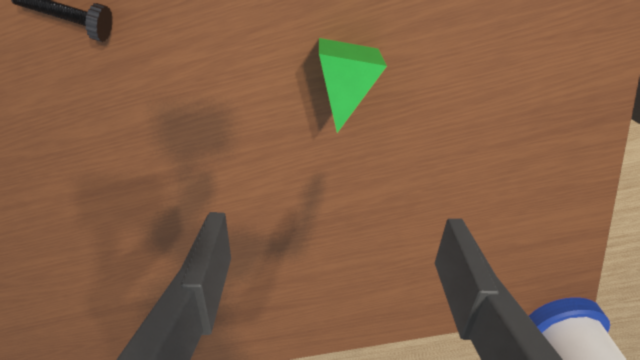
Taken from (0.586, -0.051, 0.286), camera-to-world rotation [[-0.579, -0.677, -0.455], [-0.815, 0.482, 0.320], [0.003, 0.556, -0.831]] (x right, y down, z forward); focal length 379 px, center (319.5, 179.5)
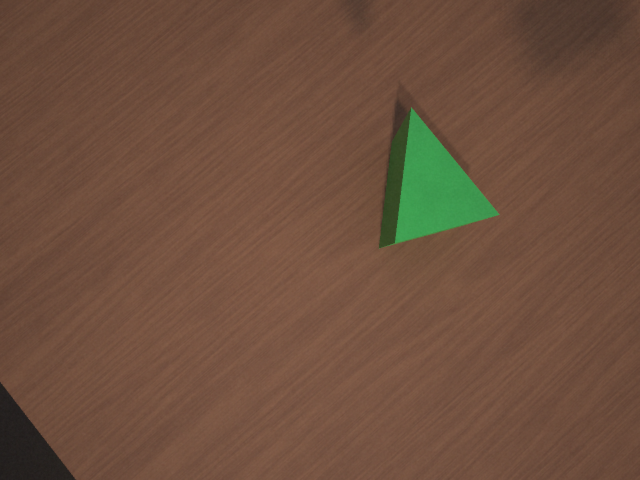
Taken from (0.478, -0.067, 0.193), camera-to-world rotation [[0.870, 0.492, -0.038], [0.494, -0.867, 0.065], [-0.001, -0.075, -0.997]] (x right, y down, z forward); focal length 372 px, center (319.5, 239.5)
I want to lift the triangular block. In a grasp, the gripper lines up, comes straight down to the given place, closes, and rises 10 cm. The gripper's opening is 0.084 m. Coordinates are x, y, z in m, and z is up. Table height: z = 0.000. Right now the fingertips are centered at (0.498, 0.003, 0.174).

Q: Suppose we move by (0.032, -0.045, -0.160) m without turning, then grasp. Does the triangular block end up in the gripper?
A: No

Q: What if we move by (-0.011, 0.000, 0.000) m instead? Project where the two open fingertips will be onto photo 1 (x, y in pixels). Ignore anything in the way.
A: (247, 253) and (452, 257)

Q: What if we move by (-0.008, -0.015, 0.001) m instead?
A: (271, 232) and (484, 238)

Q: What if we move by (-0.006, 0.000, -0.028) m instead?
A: (250, 203) and (429, 208)

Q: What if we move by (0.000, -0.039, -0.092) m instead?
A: (312, 95) and (459, 99)

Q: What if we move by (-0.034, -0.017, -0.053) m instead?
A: (314, 194) and (469, 198)

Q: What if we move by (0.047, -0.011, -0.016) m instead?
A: (170, 114) and (400, 121)

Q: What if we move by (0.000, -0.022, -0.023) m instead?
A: (277, 177) and (472, 183)

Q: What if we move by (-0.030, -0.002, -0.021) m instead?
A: (283, 242) and (458, 247)
